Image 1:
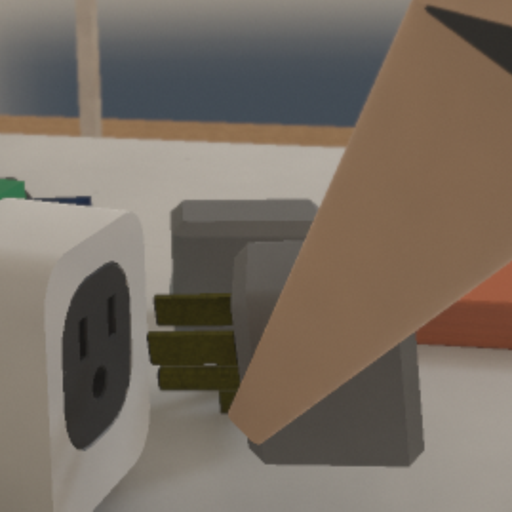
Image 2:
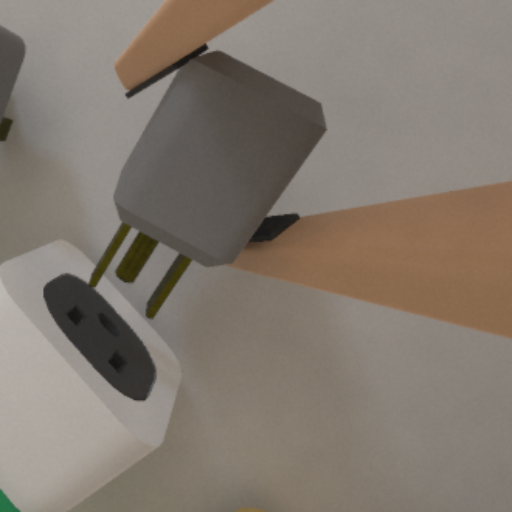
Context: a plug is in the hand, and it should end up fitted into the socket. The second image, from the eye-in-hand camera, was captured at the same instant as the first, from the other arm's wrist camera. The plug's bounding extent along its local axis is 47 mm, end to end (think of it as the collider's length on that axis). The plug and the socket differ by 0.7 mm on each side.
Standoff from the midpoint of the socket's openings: 9.8 mm
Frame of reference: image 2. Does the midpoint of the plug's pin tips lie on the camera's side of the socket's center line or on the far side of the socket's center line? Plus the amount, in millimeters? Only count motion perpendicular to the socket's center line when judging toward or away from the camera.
Camera's side, 0.5 mm
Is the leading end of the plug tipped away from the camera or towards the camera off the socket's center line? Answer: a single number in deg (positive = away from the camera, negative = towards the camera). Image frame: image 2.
5
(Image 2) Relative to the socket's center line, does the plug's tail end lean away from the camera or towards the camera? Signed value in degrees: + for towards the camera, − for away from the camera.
5
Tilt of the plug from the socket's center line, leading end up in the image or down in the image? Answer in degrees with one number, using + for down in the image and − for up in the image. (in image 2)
15
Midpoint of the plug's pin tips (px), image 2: (121, 287)
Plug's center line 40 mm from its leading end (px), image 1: (373, 350)
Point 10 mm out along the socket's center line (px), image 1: (147, 362)
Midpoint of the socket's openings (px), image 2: (103, 331)
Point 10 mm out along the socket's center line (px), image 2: (137, 302)
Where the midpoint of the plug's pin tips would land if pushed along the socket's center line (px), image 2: (88, 316)
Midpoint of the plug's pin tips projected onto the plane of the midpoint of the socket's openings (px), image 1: (108, 344)
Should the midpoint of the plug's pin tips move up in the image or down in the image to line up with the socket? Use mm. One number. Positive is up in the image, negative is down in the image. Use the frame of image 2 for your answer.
-4.3
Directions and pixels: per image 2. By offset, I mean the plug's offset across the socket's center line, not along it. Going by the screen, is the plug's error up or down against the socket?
The error is up on the screen.
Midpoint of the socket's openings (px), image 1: (99, 353)
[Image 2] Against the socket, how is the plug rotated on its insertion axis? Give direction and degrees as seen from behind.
Anticlockwise 12°
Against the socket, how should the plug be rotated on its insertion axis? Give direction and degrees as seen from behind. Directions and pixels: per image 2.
Clockwise 12°
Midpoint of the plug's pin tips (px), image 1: (155, 352)
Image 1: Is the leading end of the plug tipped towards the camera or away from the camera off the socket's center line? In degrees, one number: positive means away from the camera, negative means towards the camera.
-13
